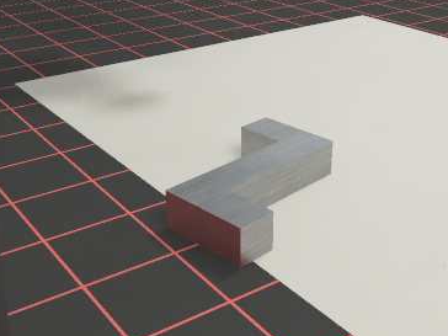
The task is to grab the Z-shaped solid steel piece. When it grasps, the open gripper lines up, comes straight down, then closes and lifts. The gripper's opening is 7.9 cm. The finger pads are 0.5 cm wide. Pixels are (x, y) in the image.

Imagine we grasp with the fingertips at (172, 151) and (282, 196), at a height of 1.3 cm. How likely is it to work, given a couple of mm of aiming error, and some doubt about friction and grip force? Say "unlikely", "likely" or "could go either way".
likely
